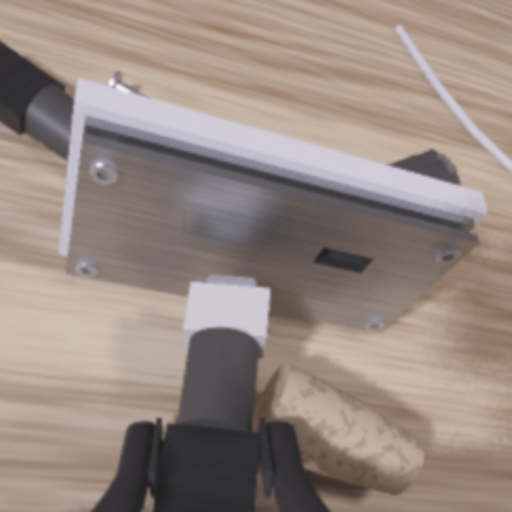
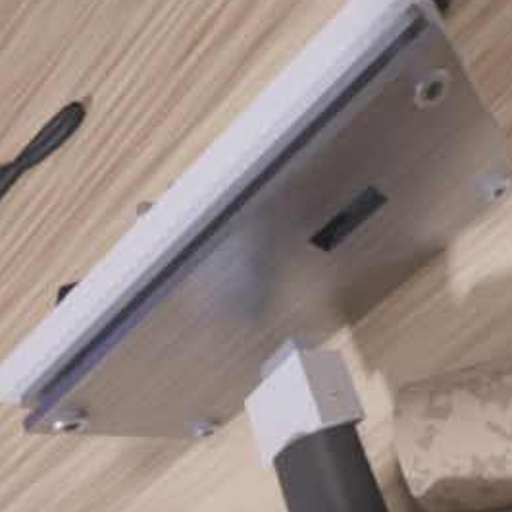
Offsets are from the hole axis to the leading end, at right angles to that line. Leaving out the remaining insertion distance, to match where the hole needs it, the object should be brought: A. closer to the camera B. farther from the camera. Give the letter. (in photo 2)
A
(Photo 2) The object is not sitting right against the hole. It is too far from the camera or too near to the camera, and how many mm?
Too far from the camera, by 19.5 mm.
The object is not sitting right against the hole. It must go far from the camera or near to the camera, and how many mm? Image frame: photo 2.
Near to the camera, by 19.5 mm.
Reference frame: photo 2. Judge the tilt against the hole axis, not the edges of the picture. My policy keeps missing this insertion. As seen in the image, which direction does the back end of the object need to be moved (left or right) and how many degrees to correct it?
Right, 5.5 degrees
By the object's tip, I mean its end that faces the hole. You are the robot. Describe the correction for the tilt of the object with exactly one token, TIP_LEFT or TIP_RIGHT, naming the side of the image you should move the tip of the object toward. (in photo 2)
TIP_LEFT
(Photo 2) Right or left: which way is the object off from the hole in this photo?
It's off to the left.
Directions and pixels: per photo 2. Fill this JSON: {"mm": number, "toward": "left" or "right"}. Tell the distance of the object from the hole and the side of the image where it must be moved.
{"mm": 22.6, "toward": "right"}
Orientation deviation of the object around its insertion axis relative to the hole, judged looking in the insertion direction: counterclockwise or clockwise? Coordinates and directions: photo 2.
counterclockwise
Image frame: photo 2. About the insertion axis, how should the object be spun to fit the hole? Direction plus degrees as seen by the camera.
CW 18.1°
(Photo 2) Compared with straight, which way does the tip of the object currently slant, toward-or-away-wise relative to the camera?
Toward the camera
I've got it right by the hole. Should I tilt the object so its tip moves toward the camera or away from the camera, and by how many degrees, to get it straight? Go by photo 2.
Tip away from the camera, 3.2°
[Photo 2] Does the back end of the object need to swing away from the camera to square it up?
No
